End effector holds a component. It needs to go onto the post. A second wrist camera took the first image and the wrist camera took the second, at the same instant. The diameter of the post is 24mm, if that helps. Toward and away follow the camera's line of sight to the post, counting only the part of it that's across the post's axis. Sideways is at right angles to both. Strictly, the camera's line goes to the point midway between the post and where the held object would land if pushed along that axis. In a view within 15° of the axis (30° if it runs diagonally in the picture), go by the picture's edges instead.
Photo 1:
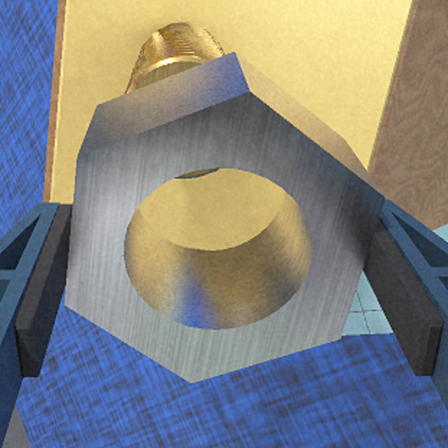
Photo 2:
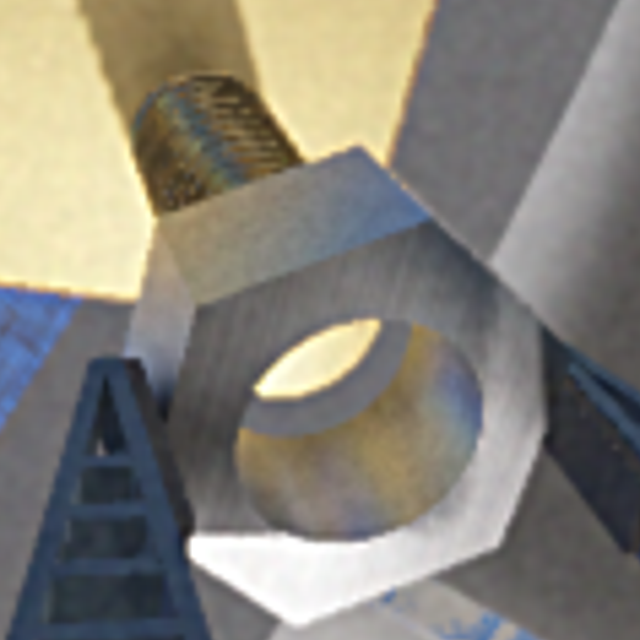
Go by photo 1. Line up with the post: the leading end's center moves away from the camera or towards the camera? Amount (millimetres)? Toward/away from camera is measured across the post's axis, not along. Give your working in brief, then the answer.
Photo 1: leading end at (209, 185), post at (183, 120)
Photo 2: leading end at (304, 338), post at (295, 318)
Let g be the gap along the axis, d the offset away from photo 1's camera, and s the offset to the right in photo 1
s ≈ 3.3 mm
In photo 1 it looks 10.6 mm out along the axis: 0.26 g + 0.96 d - 0.06 s = 10.6
In photo 2 it looks 2.3 mm out along the axis: 0.57 g - 0.74 d - 0.35 s = 2.3
Solving: g = 15.3 mm, d = 7.1 mm
=> towards, 7.1 mm

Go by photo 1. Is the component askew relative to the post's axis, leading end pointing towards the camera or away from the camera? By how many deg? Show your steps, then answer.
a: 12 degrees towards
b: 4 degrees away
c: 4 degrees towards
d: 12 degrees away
Leading end at (209, 185)
20 mm back along its center line: (217, 252)
If it were straight, that would be at (217, 241)
The difference has a component of 10.6 px away from the camera
At about 6.89 px/mm, that's 10.6 / 6.89 = 1.5 mm
Its back end leans asin(1.5 / 20) = 4° that way, so its leading end points towards the camera
=> c

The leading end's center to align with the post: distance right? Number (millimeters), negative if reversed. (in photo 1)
-3.3
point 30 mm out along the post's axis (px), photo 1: (186, 179)
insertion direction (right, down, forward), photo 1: [0.02, -0.33, 0.94]
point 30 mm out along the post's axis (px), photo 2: (369, 470)
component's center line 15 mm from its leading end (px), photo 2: (346, 409)
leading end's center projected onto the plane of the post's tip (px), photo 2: (270, 269)
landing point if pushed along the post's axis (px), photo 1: (205, 155)

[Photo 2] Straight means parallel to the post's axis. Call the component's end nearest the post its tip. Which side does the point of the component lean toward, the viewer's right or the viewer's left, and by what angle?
The viewer's left, 2°

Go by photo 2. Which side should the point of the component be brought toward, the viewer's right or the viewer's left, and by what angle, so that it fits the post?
The viewer's right, 2°
